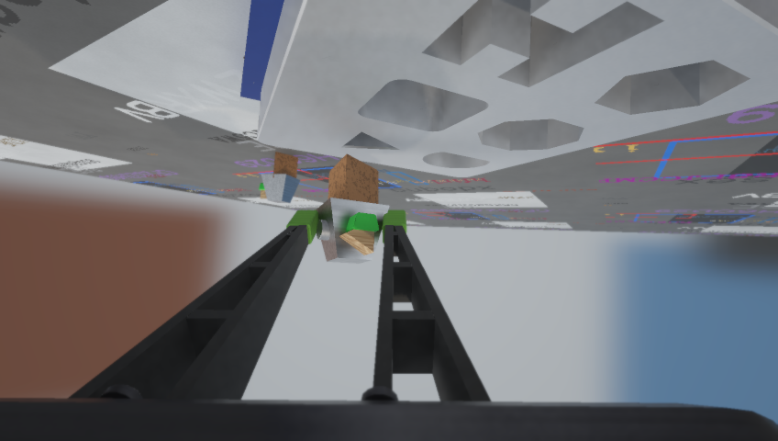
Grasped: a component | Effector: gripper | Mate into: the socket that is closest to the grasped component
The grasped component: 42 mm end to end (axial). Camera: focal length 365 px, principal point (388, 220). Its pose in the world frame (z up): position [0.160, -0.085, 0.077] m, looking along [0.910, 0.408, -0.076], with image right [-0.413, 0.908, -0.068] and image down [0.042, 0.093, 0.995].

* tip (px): (351, 165)
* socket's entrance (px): (367, 143)
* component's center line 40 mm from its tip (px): (349, 255)
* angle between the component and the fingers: 55 degrees
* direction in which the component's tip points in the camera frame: [0.00, -0.97, 0.23]
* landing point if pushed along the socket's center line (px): (353, 145)
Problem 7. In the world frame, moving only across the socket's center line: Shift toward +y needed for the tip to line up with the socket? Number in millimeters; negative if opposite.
4.4
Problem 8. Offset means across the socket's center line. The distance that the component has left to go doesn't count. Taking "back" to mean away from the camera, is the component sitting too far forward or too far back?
too far back
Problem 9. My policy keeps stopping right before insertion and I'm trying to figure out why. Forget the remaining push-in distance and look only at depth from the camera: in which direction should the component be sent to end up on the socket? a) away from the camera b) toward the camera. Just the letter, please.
b
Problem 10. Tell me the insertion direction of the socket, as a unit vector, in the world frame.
[0.00, 0.00, -1.00]
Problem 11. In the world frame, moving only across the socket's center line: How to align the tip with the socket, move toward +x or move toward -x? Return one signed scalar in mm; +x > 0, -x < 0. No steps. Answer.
-6.7
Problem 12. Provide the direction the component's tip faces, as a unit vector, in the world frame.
[0.17, 0.01, -0.99]
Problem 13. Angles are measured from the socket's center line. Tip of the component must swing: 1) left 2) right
2
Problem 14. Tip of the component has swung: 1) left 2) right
1
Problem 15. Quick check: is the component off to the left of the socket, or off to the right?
It's off to the left.
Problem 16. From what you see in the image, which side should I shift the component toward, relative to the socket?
The right
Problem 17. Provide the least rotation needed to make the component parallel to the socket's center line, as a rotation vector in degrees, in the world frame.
[0, 10, 0]
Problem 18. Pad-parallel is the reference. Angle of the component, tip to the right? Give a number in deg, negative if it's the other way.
0
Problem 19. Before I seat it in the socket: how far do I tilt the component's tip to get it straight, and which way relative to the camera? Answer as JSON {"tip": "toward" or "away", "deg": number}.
{"tip": "toward", "deg": 9}
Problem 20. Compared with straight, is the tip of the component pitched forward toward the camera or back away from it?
The tip is pitched back away from the camera.
